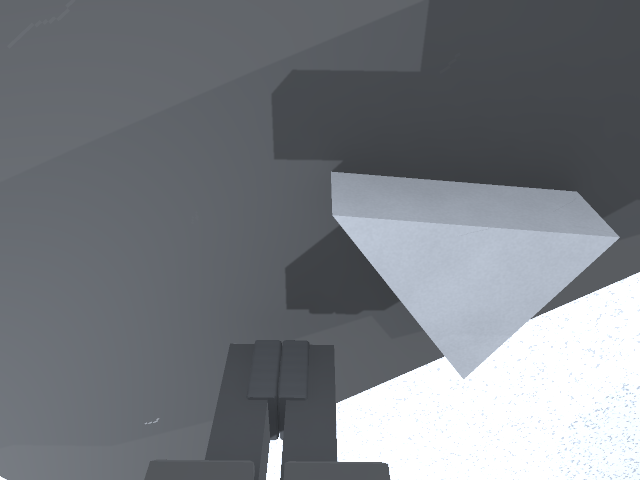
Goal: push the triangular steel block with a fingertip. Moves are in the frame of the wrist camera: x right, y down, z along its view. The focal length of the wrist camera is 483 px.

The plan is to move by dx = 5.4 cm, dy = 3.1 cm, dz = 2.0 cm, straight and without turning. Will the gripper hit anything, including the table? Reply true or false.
false

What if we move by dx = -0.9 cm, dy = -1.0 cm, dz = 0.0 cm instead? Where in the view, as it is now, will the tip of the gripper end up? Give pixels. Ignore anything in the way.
[251, 329]
